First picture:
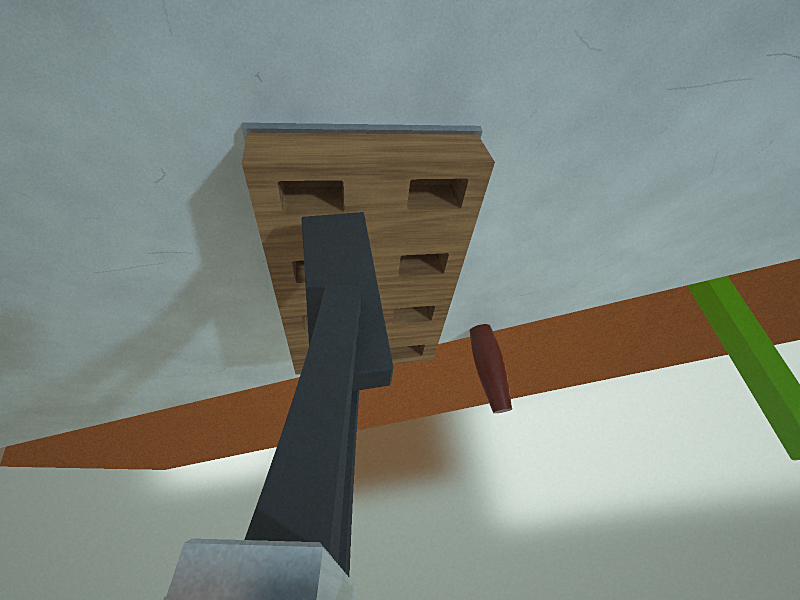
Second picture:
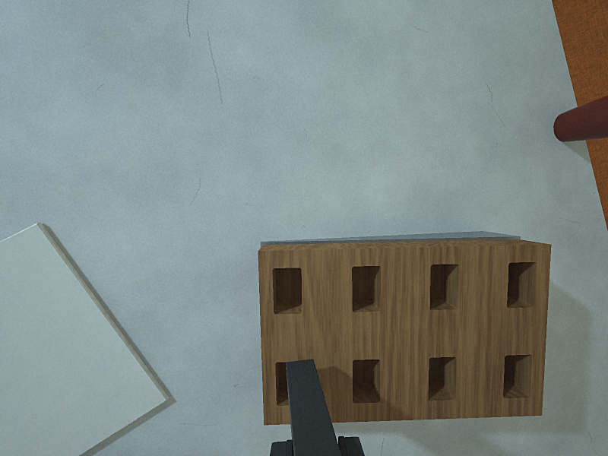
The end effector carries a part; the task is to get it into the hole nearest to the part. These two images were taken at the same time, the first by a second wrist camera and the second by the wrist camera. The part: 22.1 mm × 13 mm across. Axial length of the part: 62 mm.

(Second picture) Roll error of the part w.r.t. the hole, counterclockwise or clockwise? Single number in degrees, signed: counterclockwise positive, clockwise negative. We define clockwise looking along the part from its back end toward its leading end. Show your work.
Across its leading end, its midline runs from (288, 384) to (313, 380)
Matched to the hole, that would run from (288, 383) to (313, 381)
So it's rolled about 2° counterclockwise
=> 2
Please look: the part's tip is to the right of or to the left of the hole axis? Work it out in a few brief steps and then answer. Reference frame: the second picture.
Leading end at (301, 382), hole at (289, 383)
Gap along the axis ≈ 9.9 mm
Pushed straight in, it lands at (301, 370)
Its miss has a component of 10.8 px right
Scale that way ≈ 1.98 px/mm
Offset = 10.8 / 1.98 = 5.5 mm
=> Right
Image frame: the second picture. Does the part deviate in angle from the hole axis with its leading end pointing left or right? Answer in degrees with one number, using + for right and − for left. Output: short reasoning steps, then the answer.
Leading end at (301, 382)
30 mm back along its center line: (310, 432)
If it were straight, that would be at (301, 435)
The difference has a component of 8.0 px right
At about 2.76 px/mm, that's 8.0 / 2.76 = 2.9 mm
Its back end leans asin(2.9 / 30) = 6° that way, so its leading end points left
=> -6
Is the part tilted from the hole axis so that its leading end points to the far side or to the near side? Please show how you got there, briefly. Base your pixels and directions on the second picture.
Leading end at (301, 382)
30 mm back along its center line: (310, 432)
If it were straight, that would be at (301, 435)
The difference has a component of 2.4 px to the near side
At about 2.59 px/mm, that's 2.4 / 2.59 = 0.9 mm
Its back end leans asin(0.9 / 30) = 2° that way, so its leading end points to the far side
=> Far side
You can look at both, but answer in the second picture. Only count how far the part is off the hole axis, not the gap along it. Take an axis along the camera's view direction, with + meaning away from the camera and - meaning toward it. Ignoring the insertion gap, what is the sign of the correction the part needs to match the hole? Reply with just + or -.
+
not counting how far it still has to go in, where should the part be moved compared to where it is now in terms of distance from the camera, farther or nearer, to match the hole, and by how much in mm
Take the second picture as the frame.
farther, 7.4 mm
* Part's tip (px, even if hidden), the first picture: (334, 226)
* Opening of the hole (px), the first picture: (312, 197)
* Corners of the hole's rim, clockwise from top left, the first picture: (276, 181), (343, 180), (344, 212), (283, 214)
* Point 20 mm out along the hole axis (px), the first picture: (313, 232)
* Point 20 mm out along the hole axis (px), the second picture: (288, 413)
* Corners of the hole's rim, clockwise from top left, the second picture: (275, 362), (303, 361), (304, 404), (276, 405)
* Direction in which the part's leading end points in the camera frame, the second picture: [-0.12, -0.05, 0.99]
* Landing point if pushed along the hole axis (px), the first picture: (332, 209)
